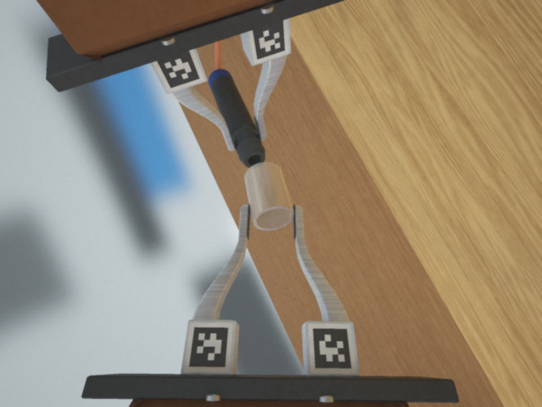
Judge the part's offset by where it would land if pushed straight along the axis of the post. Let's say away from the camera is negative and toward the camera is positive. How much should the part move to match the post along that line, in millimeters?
-3.8 mm
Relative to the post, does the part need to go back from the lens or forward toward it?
Back from the lens, 3.8 mm.
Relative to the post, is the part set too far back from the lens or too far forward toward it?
Too far forward toward the lens, 3.8 mm.
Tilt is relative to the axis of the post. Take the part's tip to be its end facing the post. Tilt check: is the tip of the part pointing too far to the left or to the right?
right
